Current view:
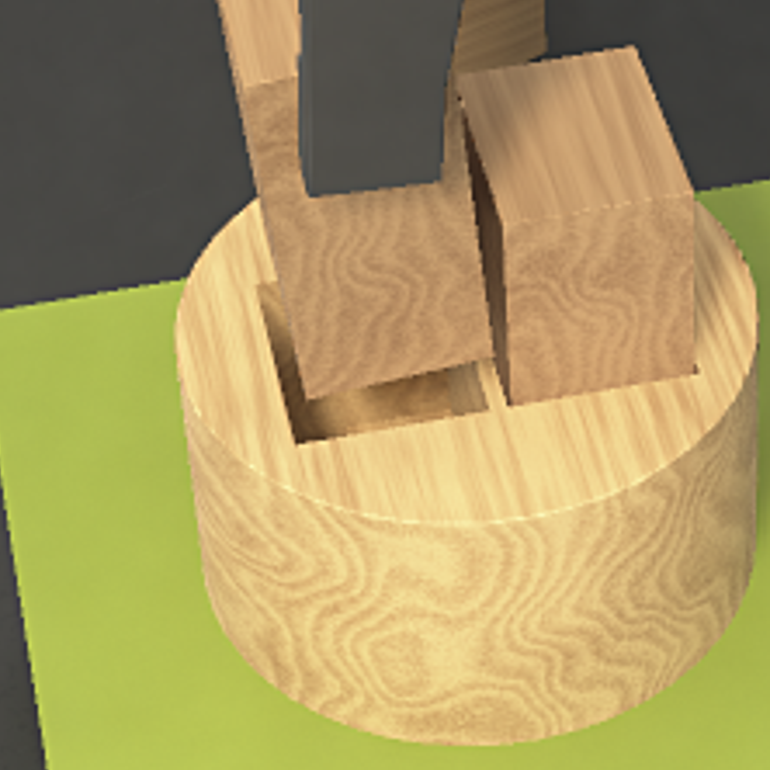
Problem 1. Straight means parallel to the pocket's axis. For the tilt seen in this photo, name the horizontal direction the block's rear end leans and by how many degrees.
Left, 3.5°
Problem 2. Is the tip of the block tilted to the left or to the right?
The tip is tilted to the right.
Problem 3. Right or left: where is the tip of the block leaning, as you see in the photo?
right
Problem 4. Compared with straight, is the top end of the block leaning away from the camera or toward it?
Toward
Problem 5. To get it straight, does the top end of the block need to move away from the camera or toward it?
Away
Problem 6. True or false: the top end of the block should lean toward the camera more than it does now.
False
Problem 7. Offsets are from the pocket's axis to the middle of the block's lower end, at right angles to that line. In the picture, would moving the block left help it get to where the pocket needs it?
Yes
